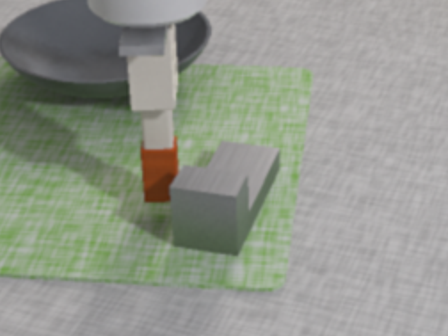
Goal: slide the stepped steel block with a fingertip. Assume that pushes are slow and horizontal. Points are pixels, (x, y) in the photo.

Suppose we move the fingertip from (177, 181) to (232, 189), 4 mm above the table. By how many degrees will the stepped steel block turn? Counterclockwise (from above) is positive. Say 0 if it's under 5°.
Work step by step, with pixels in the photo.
In the photo, it goes mostly right.
The center of mass is at (223, 196). Projected to the push's height, it's at (224, 209).
The push's line passes above the center of mass.
Pushing right, above the center of mass, turns it clockwise.
Answer: -31
